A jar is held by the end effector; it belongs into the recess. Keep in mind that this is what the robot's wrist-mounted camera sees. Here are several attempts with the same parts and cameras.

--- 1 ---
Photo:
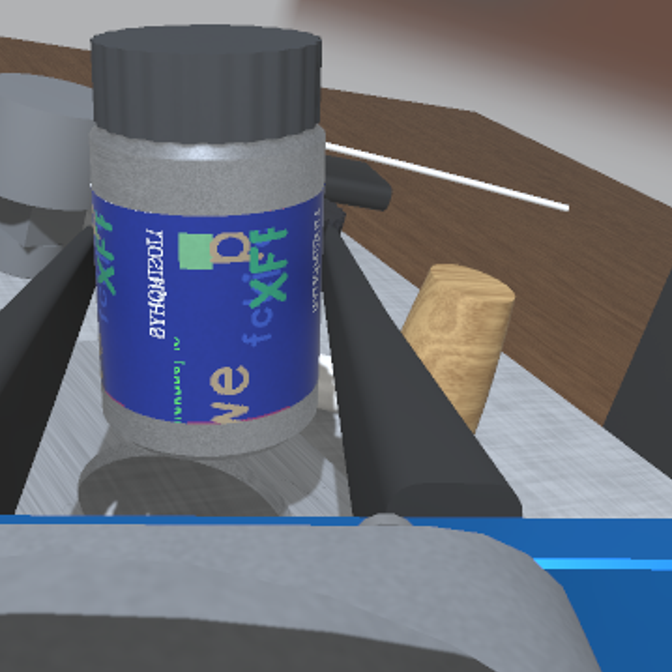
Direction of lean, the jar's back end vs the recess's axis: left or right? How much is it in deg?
14.6° left
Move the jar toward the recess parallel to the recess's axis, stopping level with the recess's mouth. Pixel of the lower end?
x=187, y=490
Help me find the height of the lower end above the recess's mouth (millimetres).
16.1

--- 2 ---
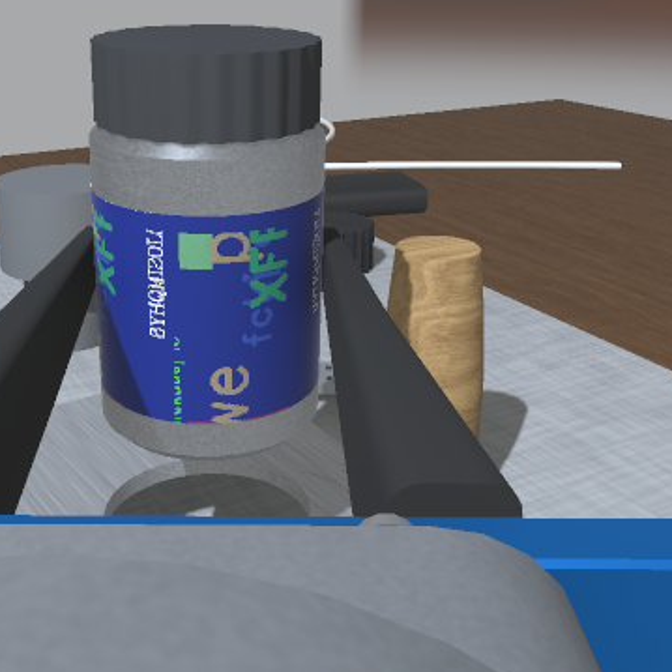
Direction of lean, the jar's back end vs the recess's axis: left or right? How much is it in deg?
0.6° right
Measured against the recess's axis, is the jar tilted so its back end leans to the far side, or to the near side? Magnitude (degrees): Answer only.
2.0° to the near side
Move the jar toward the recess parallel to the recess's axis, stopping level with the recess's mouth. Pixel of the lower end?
x=213, y=531
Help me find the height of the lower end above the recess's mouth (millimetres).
23.2

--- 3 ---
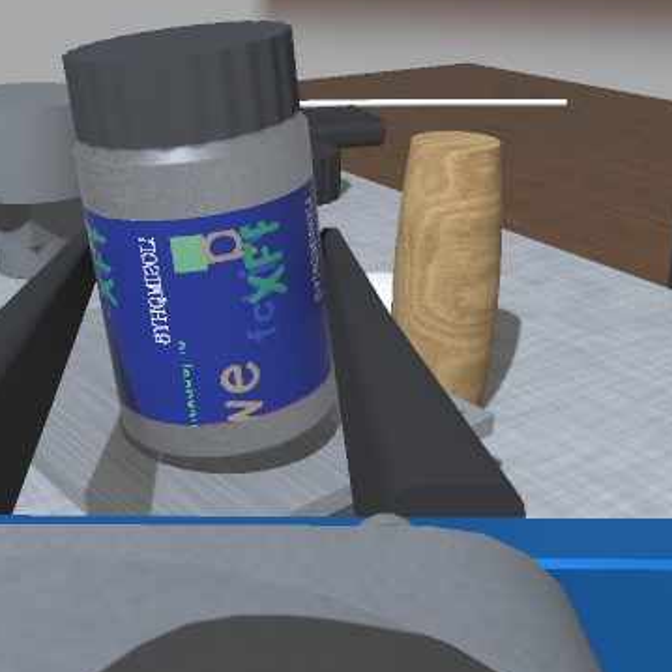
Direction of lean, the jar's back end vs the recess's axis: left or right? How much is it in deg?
7.1° left
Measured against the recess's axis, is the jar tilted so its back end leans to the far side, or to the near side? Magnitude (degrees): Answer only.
0.1° to the near side
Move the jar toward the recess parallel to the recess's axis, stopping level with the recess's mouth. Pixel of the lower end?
x=230, y=420
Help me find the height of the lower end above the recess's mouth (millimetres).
2.1

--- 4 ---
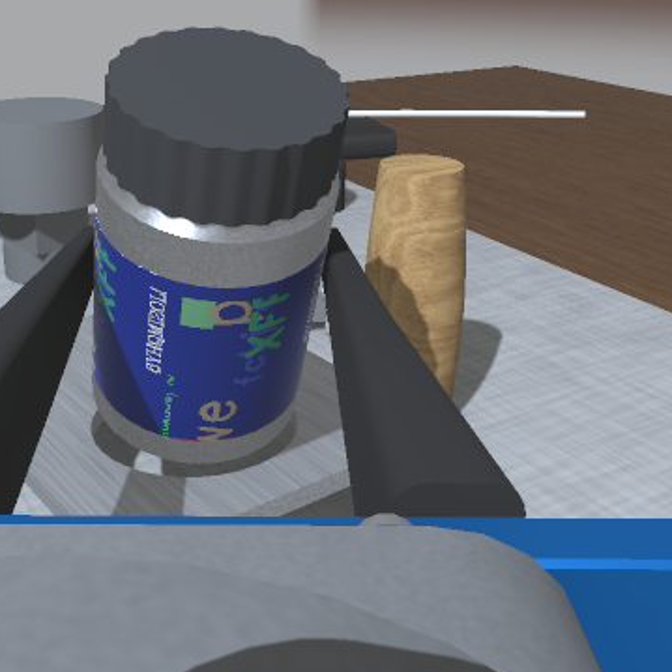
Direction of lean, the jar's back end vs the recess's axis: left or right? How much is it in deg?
5.1° right
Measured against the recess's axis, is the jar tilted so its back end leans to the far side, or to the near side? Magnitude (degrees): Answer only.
19.6° to the near side
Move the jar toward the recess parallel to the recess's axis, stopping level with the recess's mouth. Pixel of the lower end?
x=195, y=428
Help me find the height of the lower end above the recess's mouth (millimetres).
7.5

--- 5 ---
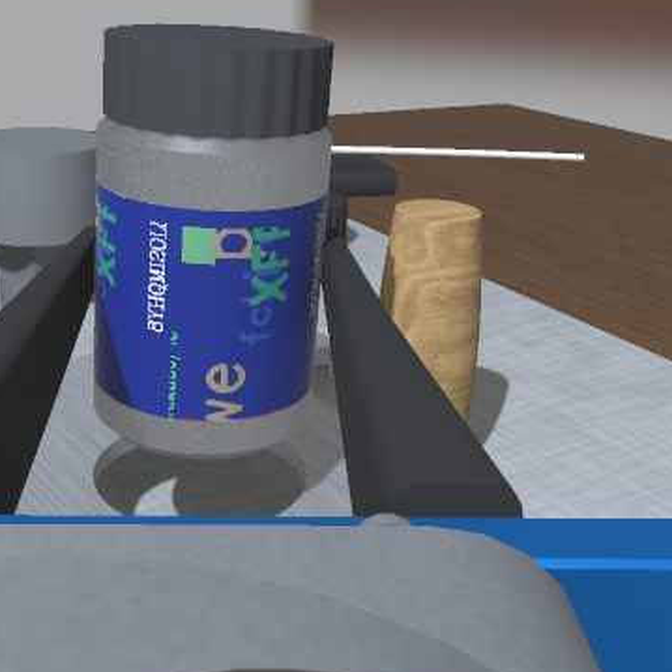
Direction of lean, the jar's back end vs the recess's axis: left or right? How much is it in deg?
1.3° right
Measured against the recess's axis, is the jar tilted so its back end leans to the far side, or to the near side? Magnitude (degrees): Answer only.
0.1° to the near side
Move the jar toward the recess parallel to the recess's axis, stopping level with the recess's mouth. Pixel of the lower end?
x=200, y=484
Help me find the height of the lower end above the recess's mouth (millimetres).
13.7

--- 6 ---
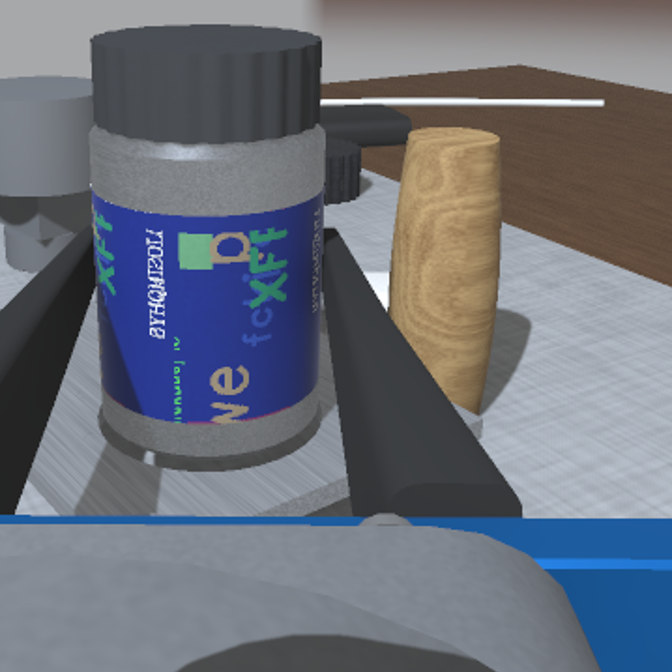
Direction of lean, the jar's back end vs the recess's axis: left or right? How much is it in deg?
0.0°
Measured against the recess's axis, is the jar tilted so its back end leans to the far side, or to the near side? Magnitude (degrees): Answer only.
0.0°
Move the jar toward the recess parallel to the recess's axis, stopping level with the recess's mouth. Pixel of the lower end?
x=210, y=411
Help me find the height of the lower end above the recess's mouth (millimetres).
0.2
